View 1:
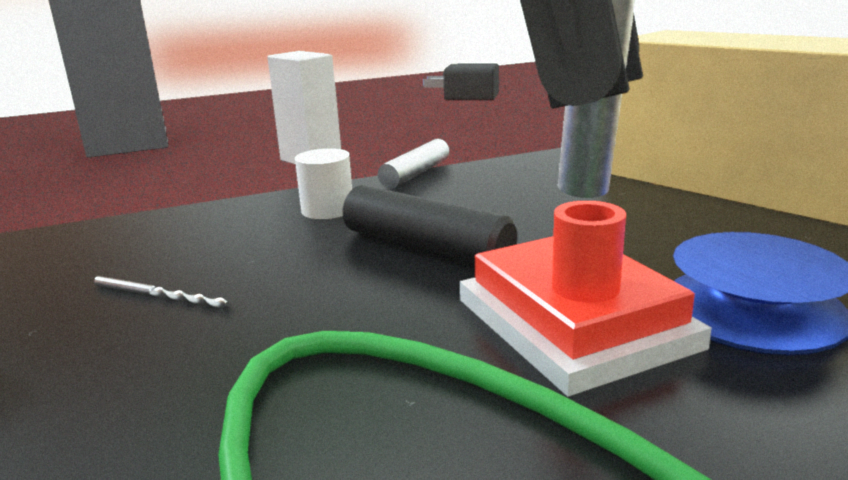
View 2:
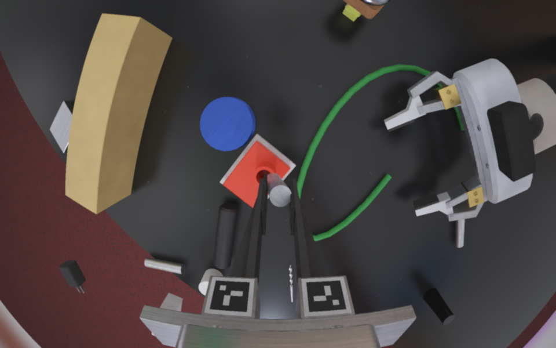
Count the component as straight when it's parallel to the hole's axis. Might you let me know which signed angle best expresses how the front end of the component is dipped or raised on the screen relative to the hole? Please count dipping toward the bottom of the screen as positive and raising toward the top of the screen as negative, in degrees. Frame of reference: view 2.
+5.2°

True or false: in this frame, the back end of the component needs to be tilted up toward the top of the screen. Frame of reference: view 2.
False

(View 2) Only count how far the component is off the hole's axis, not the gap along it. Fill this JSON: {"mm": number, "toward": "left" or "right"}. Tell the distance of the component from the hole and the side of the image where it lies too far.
{"mm": 7, "toward": "right"}

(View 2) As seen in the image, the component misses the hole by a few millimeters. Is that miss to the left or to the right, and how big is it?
To the right, 7 mm

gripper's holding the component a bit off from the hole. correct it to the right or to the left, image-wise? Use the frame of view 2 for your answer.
to the left

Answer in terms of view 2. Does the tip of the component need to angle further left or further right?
Further right

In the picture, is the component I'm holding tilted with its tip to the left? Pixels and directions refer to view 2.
Yes

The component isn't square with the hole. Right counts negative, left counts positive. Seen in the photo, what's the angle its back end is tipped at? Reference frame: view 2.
-7.0°
